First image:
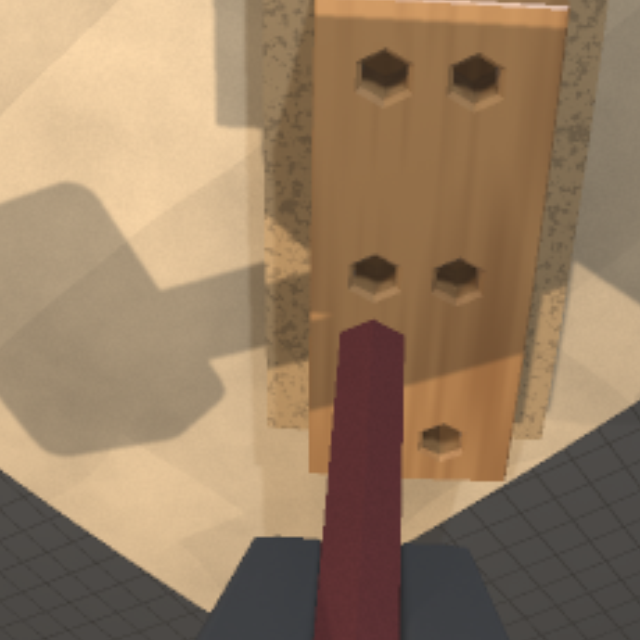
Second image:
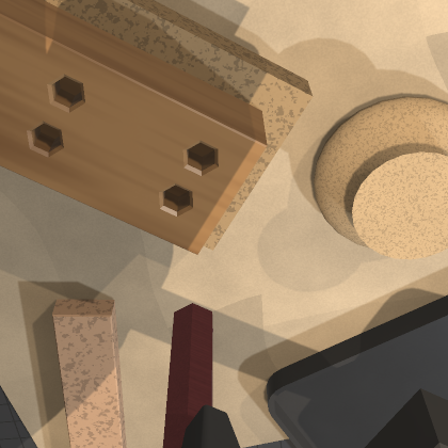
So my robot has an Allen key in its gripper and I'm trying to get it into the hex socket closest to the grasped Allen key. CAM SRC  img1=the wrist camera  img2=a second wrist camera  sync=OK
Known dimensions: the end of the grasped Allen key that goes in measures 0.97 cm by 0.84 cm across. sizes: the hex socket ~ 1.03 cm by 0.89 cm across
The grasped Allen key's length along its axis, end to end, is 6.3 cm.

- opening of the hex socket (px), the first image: (384, 78)
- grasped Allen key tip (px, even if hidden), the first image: (371, 345)
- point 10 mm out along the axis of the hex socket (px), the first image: (383, 102)
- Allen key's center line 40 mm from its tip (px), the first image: (359, 577)
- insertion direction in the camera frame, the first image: [0.04, -0.49, 0.87]
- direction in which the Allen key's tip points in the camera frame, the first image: [0.04, -0.49, 0.87]
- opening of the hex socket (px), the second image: (200, 158)
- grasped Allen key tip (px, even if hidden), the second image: (193, 318)
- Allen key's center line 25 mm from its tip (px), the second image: (190, 403)
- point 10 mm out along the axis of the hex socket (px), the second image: (200, 172)
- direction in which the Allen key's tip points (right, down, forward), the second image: [0.04, -0.48, 0.87]
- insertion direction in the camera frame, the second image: [0.04, -0.49, 0.87]
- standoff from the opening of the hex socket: 80.0 mm
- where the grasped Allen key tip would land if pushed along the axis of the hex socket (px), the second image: (200, 158)
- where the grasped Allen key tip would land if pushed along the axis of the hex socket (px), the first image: (384, 78)
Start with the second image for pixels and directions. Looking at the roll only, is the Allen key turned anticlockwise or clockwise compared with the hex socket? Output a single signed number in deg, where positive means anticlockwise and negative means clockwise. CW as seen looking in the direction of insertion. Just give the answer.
0.0
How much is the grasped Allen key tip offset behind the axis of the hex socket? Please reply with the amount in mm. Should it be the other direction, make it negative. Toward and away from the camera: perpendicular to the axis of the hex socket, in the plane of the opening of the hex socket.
0.0
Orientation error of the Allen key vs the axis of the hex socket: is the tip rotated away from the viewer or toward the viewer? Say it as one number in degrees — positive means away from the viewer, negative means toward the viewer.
0.0
